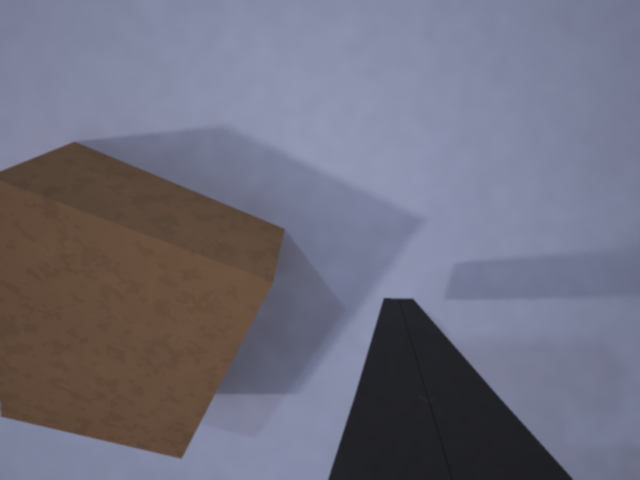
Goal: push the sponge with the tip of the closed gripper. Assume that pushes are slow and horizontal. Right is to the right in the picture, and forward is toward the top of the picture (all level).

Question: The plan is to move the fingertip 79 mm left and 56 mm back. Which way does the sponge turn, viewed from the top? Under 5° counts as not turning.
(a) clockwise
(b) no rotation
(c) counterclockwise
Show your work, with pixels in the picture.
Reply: The push goes from (394, 315) to (185, 414).
In the picture, it goes mostly left.
The center of mass is at (137, 326). Projected to the push's height, it's at (134, 330).
The push's line passes below the center of mass.
Pushing left, below the center of mass, turns it clockwise.
Answer: a

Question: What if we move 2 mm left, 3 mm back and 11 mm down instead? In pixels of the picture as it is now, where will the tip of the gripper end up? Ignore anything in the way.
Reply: (383, 298)

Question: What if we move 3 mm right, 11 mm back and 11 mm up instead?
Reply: (405, 367)

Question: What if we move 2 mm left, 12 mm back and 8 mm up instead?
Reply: (388, 362)

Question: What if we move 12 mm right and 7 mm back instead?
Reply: (429, 331)

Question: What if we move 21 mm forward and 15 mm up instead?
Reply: (414, 295)

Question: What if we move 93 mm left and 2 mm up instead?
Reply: (103, 317)
